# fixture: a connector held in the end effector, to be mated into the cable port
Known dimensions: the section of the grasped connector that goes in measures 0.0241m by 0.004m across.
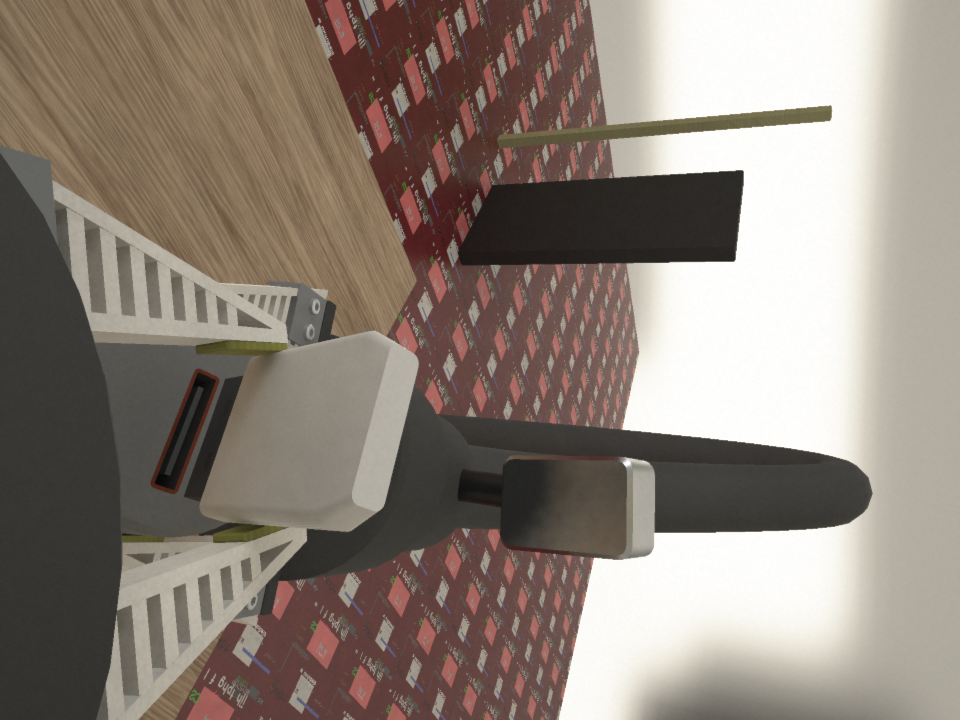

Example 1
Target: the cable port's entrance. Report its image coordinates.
x=186, y=429

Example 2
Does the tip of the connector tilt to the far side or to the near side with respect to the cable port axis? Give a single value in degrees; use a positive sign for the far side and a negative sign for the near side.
+1

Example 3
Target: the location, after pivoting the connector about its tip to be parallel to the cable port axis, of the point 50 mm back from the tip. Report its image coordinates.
x=381, y=423

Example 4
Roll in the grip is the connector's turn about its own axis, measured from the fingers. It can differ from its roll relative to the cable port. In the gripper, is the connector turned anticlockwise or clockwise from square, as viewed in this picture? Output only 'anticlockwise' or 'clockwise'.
clockwise

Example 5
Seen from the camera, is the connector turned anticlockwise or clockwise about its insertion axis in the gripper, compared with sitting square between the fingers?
Clockwise

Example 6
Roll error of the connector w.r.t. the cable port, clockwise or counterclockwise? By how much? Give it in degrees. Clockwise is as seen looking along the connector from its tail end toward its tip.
counterclockwise, 1°

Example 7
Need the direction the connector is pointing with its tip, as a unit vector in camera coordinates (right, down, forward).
[-0.74, 0.11, 0.67]

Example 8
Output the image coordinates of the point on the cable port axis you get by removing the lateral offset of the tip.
x=213, y=426

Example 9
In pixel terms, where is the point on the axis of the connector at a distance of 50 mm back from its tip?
x=377, y=426

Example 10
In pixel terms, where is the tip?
x=213, y=439

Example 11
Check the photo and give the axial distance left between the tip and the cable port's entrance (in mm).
11.2 mm

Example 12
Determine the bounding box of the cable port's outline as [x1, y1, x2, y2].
[153, 371, 216, 490]

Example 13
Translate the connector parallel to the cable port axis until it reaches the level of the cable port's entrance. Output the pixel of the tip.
x=186, y=441

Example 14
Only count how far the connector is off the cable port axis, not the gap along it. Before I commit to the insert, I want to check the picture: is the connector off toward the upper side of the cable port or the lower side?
It's off toward the lower side in the picture.

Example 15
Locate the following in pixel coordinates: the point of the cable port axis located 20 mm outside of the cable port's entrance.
x=237, y=423
